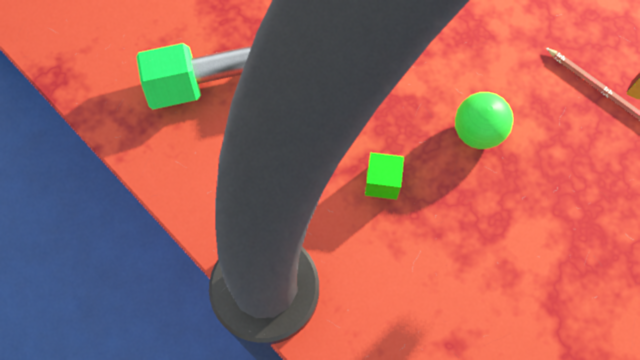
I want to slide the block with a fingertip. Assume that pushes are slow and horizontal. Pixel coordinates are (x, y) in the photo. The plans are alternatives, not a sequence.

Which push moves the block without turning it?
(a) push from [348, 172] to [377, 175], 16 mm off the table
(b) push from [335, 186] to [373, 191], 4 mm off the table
(a)
